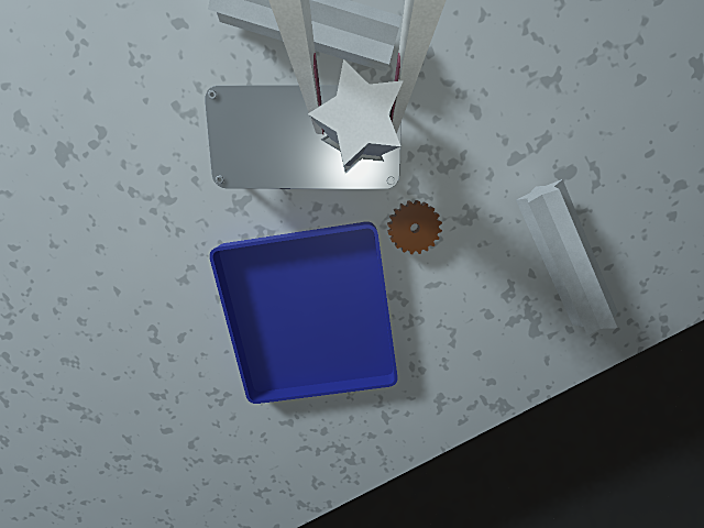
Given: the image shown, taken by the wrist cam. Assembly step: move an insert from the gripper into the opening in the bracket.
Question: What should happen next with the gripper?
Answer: It's lined up and straight, so slide it straight in.

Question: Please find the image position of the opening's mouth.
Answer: x=356, y=139

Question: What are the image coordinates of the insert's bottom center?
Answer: x=358, y=139

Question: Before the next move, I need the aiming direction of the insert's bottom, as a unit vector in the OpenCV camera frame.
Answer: [0.01, -0.26, 0.97]

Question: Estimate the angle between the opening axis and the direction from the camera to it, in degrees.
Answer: 4

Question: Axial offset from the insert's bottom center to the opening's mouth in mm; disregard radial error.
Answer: Can't tell exactly from nearly end-on: roughly 0 to 15 mm. A look from the side would help.

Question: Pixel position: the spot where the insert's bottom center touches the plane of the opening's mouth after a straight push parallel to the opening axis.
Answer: x=358, y=140

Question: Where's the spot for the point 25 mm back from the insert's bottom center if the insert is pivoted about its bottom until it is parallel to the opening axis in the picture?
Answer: x=358, y=136
